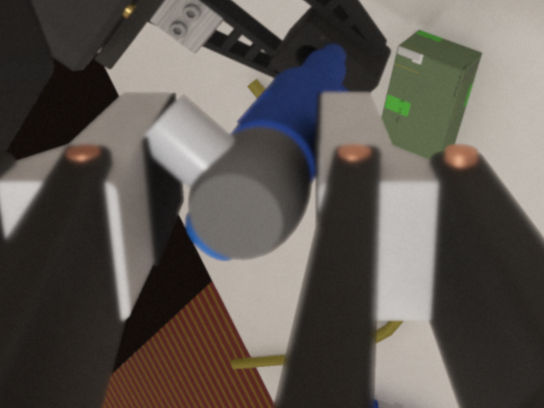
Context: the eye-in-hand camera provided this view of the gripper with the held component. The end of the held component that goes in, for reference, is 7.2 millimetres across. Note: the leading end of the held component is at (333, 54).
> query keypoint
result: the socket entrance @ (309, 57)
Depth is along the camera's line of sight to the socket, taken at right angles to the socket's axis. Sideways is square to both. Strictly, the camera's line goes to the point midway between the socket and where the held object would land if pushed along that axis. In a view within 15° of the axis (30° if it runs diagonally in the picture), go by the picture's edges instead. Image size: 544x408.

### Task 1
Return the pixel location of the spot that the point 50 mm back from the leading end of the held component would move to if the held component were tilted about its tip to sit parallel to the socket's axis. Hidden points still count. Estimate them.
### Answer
(277, 165)

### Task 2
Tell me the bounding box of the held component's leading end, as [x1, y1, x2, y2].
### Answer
[324, 44, 343, 64]

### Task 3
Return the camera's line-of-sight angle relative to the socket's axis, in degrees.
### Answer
34.7 deg

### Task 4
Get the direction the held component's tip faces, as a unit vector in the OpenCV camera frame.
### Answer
[0.17, -0.36, 0.92]

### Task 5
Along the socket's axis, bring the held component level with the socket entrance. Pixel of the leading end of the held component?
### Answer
(334, 53)

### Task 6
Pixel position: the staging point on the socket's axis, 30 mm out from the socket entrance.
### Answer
(275, 117)

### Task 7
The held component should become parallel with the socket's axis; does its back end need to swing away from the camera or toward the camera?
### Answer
Away

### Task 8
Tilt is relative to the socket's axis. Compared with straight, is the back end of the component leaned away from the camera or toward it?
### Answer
Toward the camera

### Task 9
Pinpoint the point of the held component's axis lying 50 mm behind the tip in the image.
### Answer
(295, 118)

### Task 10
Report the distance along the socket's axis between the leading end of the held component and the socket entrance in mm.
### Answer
0.8 mm

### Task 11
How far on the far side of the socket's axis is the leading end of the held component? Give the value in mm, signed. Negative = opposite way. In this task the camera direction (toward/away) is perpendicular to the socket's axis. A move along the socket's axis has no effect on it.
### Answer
-5.5

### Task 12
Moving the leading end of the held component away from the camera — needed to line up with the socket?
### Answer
Yes

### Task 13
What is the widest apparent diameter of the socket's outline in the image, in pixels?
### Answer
29 px

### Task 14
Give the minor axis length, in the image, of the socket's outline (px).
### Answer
24 px
